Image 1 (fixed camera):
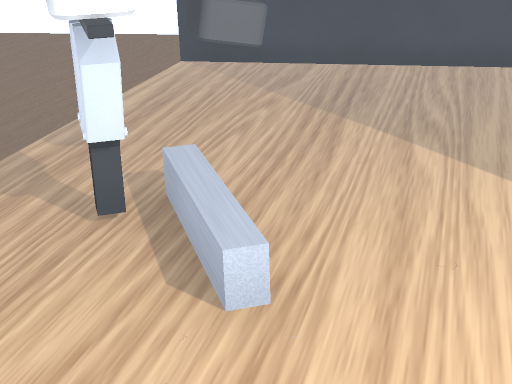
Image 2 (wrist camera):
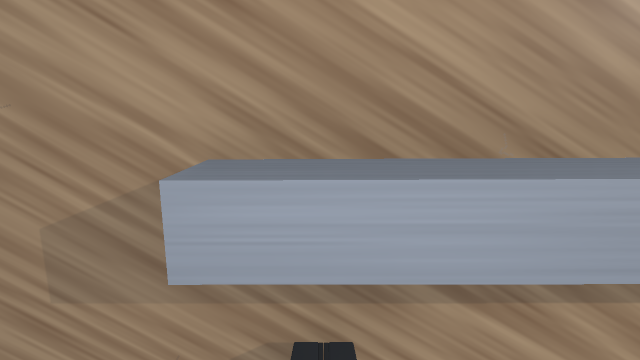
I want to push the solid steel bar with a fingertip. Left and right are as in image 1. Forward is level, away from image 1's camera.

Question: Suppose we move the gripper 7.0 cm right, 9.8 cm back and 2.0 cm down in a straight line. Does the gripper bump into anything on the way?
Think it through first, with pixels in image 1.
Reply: Path of the gripper's tip: (110, 208) to (227, 322)
Height above the table: 0.6 cm to -1.4 cm
After 3.7 cm, a finger hits the table at (126, 240).
Answer: Yes
